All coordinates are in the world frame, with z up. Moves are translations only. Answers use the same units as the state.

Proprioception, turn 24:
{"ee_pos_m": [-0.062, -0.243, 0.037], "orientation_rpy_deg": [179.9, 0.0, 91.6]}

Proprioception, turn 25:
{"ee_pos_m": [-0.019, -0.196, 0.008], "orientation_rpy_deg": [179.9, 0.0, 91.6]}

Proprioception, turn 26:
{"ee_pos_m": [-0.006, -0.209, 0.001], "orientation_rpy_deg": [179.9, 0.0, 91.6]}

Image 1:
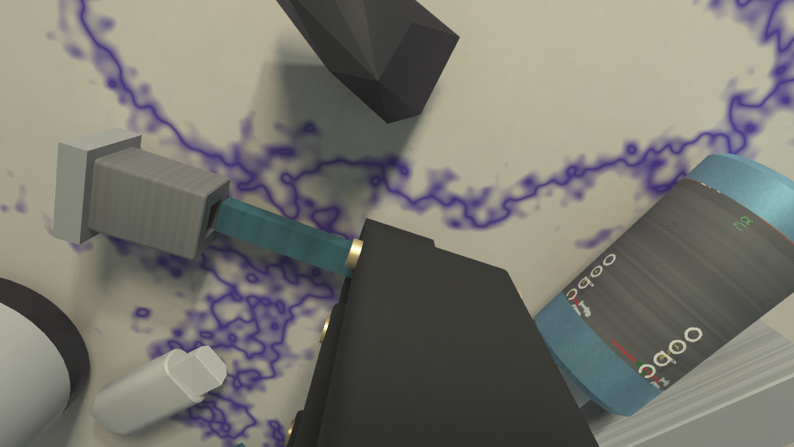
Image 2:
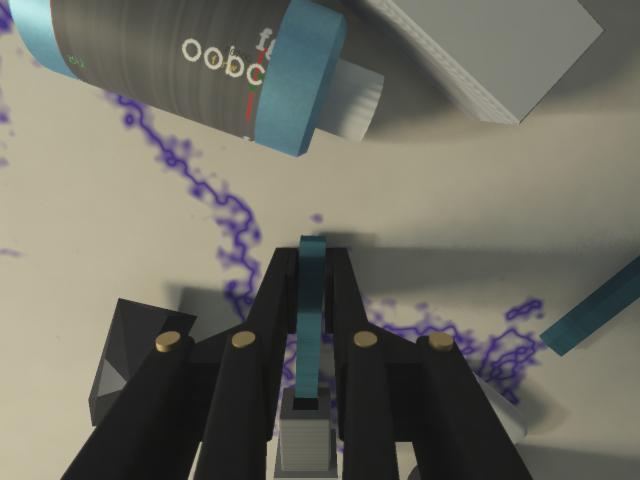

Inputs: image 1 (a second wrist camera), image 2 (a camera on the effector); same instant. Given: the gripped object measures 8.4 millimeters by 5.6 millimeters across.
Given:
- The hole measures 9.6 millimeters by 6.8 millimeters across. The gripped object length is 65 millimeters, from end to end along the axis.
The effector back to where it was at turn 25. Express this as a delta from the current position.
[-0.013, 0.013, 0.007]
